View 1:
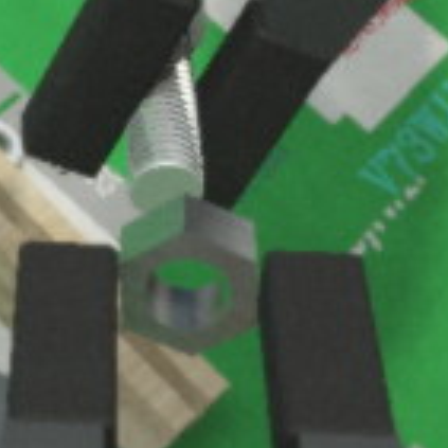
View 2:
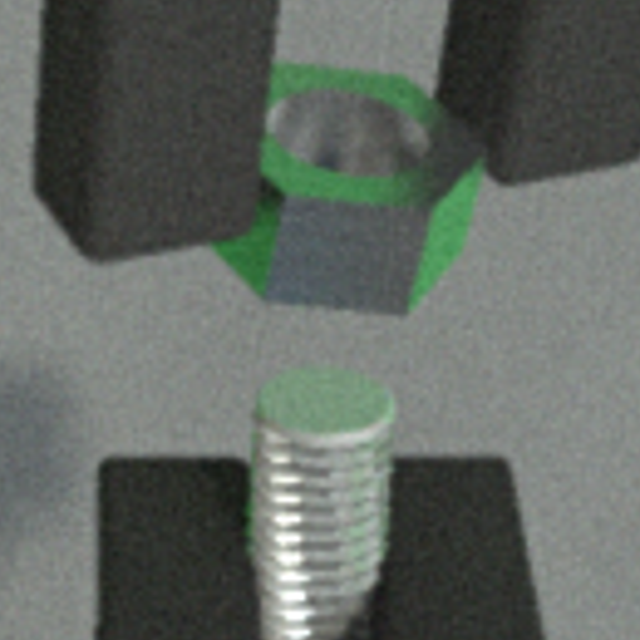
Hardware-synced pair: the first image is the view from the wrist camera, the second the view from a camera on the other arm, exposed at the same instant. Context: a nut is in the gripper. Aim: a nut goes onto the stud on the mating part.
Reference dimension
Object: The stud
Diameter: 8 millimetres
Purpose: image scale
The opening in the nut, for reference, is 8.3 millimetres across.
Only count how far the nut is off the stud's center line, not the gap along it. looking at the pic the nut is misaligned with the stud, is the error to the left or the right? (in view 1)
to the right

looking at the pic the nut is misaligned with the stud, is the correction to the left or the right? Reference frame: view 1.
to the left

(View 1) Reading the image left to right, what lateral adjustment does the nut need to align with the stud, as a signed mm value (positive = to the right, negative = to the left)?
-1.9 mm

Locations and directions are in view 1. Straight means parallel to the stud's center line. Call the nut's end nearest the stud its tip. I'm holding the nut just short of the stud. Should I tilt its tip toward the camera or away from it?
Toward the camera.

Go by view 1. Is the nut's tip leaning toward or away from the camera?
It's leaning away from the camera.

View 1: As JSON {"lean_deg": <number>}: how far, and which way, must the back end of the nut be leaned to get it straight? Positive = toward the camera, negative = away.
{"lean_deg": -9}

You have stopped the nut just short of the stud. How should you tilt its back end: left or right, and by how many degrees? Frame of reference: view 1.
Right, 4°

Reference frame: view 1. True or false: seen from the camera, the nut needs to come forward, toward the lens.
False
